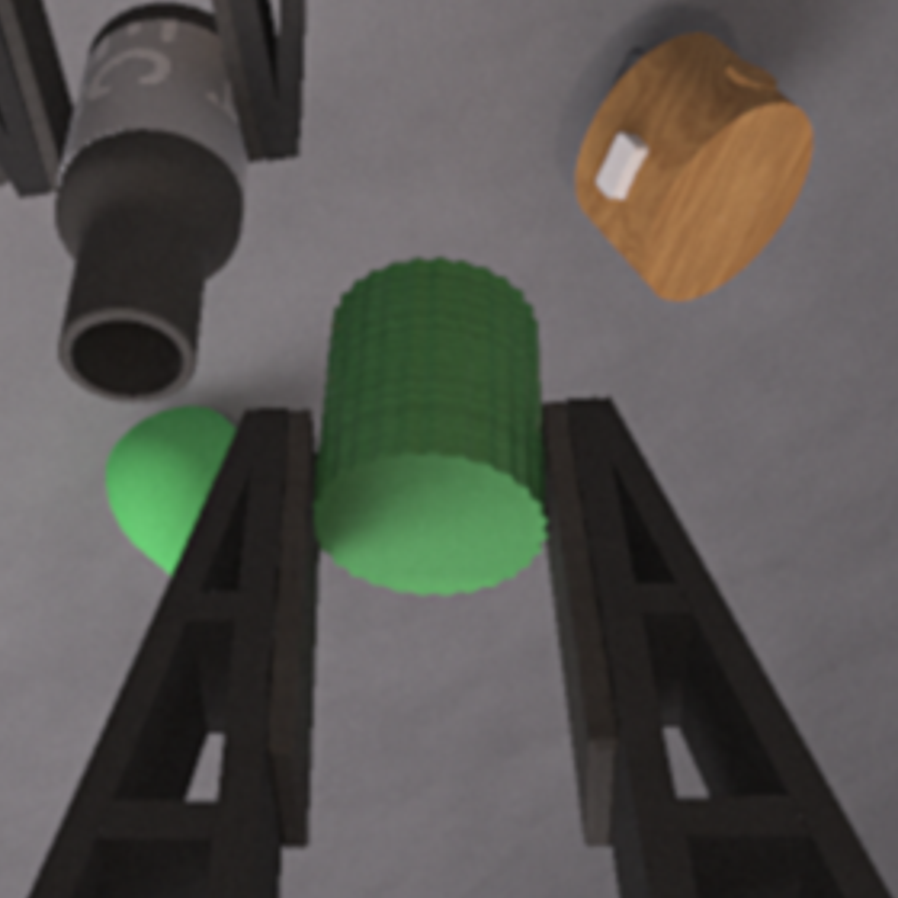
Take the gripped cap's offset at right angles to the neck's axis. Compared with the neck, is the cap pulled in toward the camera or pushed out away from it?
Pulled in

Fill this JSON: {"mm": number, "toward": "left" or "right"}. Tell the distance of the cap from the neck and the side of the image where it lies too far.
{"mm": 30.0, "toward": "right"}

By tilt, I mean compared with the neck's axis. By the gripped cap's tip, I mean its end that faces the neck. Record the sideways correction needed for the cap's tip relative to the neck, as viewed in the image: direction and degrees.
Left, 3°

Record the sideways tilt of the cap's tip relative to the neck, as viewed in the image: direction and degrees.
Right, 3°
